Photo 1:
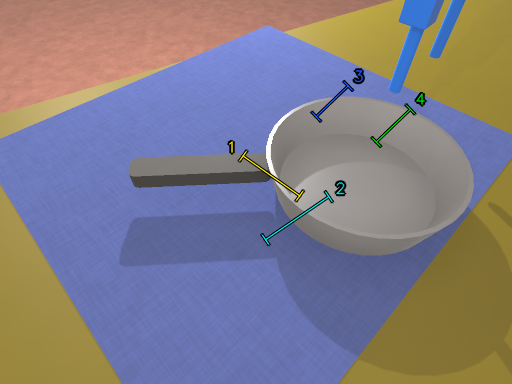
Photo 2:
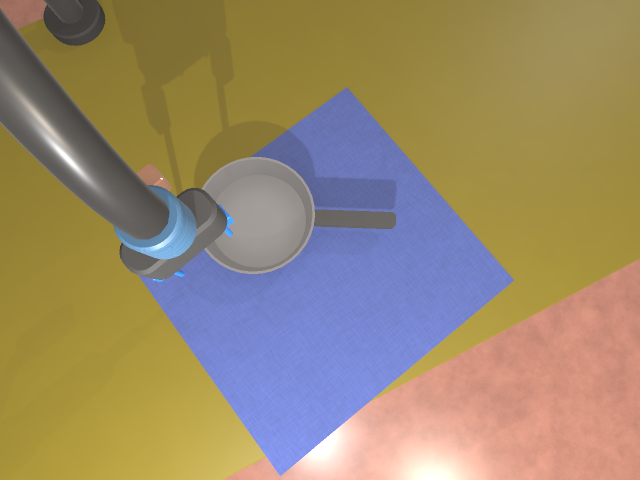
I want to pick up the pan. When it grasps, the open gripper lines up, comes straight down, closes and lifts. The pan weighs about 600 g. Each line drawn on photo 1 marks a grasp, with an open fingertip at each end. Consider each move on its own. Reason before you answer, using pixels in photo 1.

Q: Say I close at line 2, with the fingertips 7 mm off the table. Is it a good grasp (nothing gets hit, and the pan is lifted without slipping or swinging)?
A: Open fingertips: (265, 239) and (328, 196)
Way in: clear.
The fingers overlap it by 35 mm from their tips.
Width at the pads: 12 mm
Once gripped, the pads press on it about 10° from head-on.
Weight: about 600 g
Center of mass: (349, 176), 72 mm horizontally from the middle of where it's gripped
That's more twist than the pads can resist.
Answer: No

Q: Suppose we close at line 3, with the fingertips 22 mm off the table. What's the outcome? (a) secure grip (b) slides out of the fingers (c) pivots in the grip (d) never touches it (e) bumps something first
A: Open fingertips: (316, 116) and (348, 85)
Way in: a finger hits the pan at (314, 102).
Answer: e
